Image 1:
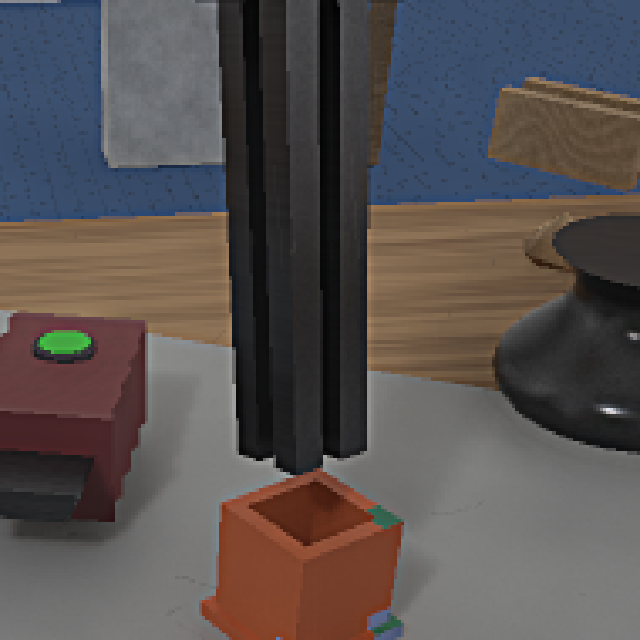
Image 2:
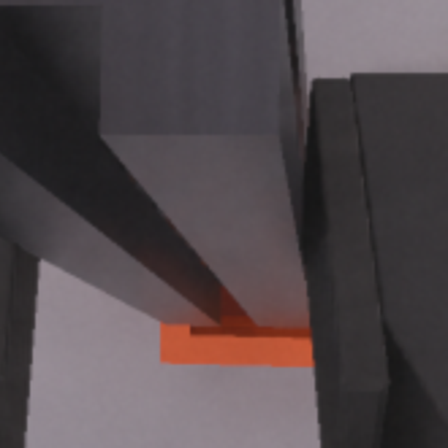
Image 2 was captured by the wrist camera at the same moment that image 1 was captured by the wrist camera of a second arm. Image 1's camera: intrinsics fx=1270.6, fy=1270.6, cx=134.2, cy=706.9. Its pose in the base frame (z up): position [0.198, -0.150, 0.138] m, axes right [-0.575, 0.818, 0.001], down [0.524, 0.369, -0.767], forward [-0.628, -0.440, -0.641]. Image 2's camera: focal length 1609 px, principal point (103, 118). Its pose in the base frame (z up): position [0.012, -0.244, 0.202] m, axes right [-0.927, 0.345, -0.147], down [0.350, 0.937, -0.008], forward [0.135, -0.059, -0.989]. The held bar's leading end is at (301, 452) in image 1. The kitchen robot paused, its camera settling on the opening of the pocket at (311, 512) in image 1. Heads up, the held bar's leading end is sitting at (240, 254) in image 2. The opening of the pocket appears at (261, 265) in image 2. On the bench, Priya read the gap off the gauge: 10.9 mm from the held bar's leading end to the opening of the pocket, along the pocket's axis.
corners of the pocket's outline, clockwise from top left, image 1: (246, 505), (316, 479), (377, 518), (305, 546)
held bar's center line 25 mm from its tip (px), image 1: (298, 299)
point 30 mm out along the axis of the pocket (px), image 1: (328, 345)
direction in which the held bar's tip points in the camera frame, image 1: [0.09, 0.85, 0.52]
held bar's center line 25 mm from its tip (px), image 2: (225, 227)
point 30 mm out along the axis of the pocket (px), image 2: (244, 293)
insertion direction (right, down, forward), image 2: [0.15, 0.01, 0.99]
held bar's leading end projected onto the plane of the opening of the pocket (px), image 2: (246, 246)
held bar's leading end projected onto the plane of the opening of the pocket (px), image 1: (296, 509)
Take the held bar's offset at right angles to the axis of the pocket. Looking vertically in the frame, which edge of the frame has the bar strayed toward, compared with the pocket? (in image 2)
The top edge
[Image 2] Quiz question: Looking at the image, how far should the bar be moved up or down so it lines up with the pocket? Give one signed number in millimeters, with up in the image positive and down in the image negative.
-2.1 mm
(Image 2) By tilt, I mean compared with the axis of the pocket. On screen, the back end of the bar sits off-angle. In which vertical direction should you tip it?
Down
